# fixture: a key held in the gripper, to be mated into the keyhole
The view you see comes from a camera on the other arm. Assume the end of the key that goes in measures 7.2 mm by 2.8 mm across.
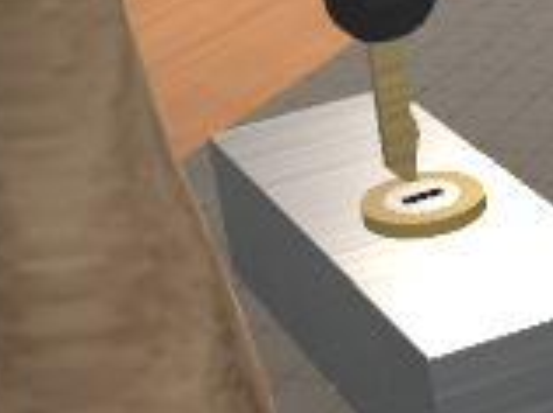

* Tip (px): (408, 178)
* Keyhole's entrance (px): (422, 196)
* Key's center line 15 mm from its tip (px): (396, 97)
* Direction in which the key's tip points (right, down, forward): [0.11, 0.89, 0.44]
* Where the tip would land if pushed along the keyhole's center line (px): (410, 188)
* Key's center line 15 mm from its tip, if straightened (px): (396, 97)
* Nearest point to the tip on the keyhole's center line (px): (421, 186)
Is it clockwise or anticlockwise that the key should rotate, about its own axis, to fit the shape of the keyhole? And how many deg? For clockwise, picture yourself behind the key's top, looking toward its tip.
Unclear from this view: somewhere between 10° clockwise and 29° anticlockwise. I'd look again from closer, or from another side.
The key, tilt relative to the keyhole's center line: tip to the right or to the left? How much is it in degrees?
0°
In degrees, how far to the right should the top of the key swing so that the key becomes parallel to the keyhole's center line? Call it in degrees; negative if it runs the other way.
0
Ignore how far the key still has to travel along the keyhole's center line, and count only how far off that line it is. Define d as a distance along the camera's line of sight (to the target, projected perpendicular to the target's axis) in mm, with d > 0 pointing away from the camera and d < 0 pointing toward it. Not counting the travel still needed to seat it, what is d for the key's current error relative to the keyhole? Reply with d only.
4.2
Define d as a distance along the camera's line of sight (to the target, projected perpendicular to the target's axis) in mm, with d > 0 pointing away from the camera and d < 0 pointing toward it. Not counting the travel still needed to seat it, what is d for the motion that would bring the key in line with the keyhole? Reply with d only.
-4.2
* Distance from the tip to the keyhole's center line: 4.6 mm
